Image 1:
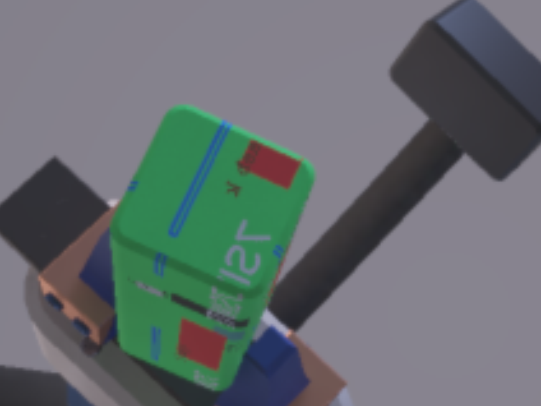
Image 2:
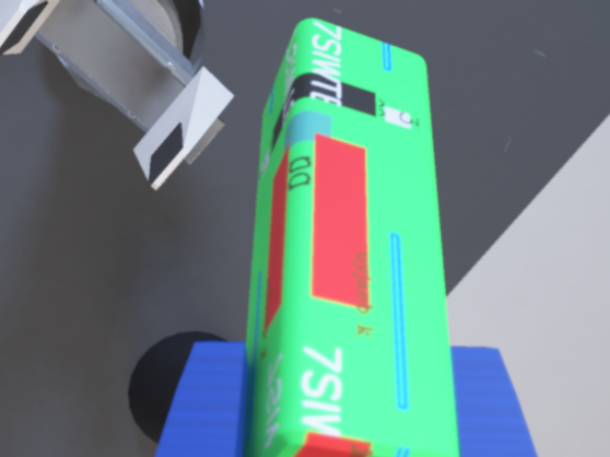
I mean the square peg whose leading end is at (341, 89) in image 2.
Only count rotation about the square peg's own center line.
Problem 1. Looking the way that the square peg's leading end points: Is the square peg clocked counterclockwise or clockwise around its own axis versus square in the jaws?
Clockwise

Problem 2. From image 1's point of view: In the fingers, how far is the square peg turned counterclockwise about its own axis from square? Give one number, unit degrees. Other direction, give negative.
20
